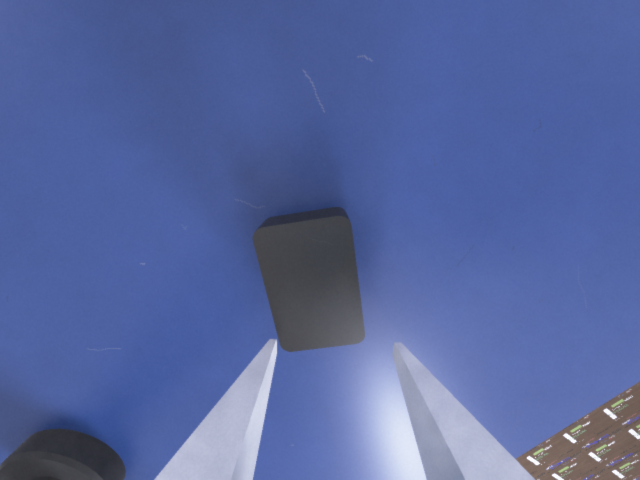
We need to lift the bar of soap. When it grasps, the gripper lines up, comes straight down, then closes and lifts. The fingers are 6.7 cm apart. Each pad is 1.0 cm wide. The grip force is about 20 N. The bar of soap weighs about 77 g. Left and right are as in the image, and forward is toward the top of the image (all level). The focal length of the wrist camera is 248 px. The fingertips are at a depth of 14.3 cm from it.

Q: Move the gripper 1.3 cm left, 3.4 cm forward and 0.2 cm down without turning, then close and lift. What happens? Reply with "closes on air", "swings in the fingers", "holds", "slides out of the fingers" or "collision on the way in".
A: closes on air

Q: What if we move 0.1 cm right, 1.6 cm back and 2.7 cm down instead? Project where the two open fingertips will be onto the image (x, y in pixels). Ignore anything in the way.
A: (286, 336) and (382, 338)

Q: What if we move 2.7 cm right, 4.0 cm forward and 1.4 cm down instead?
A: (324, 272) and (440, 275)

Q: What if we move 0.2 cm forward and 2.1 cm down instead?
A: (282, 319) and (384, 321)

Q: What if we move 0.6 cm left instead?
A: (267, 345) and (383, 348)
